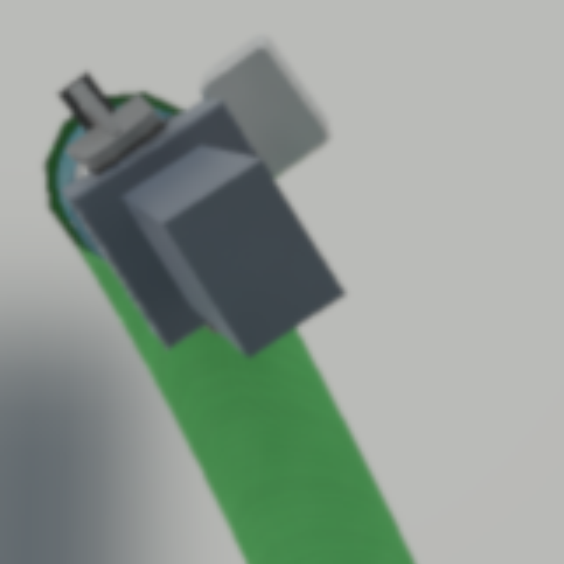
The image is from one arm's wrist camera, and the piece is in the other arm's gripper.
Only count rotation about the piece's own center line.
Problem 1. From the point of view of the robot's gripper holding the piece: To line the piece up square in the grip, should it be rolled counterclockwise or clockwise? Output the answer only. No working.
clockwise
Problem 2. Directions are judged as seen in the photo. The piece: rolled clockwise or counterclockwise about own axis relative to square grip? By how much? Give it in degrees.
4 deg clockwise
